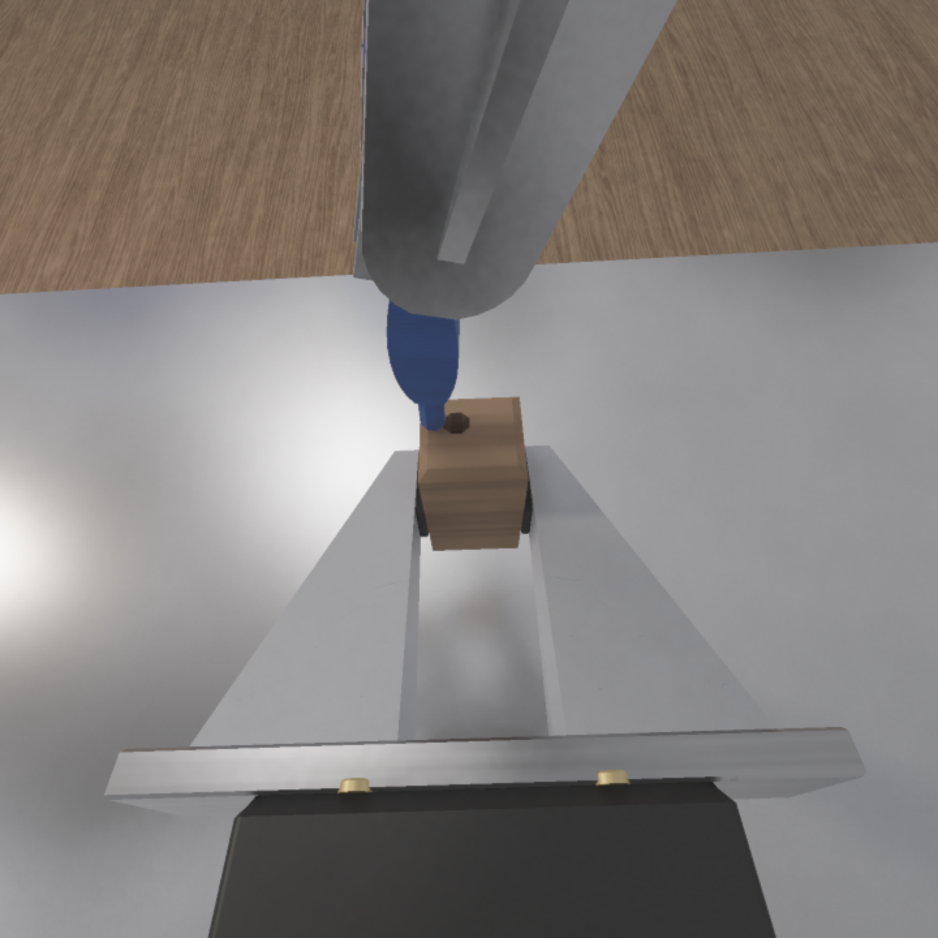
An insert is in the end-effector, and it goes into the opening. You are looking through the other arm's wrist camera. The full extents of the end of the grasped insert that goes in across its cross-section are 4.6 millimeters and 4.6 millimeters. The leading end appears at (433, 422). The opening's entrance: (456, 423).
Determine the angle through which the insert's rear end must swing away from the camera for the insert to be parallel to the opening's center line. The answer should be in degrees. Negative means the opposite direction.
1
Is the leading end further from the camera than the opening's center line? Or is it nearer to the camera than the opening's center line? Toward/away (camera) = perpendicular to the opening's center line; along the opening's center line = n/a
further
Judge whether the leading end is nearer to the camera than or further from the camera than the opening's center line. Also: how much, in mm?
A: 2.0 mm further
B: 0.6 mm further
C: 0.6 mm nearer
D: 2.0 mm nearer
B
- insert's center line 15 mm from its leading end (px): (428, 366)
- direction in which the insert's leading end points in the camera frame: [-0.01, 0.52, 0.86]
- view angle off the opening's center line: 37 degrees
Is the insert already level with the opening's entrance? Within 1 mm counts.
yes
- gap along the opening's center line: 0.2 mm
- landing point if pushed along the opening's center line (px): (433, 422)
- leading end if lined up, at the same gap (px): (456, 422)
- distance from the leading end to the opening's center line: 4.4 mm
